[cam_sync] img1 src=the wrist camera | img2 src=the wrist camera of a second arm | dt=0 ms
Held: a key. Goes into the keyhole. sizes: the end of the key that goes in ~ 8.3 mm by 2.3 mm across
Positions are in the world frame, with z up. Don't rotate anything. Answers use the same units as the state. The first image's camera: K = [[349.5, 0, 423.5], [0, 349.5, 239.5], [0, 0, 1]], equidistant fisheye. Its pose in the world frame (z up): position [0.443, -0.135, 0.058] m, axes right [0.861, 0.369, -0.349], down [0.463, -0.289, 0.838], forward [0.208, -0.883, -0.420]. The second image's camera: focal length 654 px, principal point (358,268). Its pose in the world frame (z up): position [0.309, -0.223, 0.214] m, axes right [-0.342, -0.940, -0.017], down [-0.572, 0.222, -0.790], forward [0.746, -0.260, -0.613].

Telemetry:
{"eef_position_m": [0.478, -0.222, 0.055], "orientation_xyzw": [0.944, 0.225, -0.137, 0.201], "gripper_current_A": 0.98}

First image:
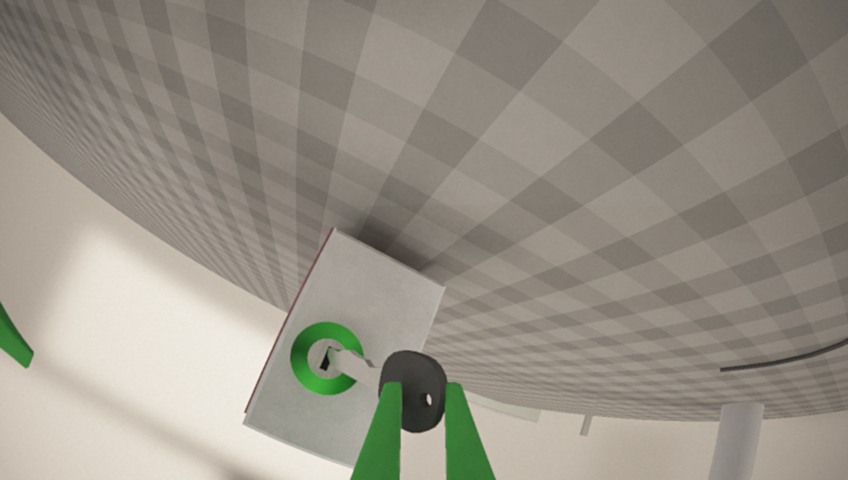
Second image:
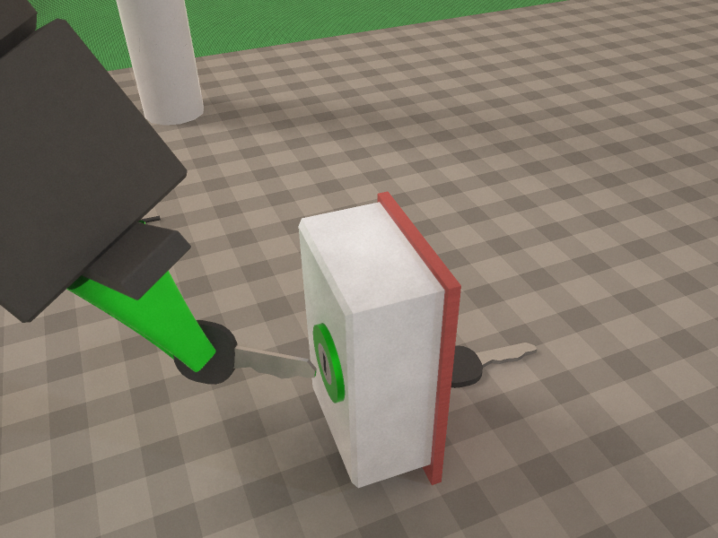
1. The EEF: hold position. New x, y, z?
[0.478, -0.222, 0.055]
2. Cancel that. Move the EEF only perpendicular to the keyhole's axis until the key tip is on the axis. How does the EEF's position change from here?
[0.000, 0.000, 0.003]
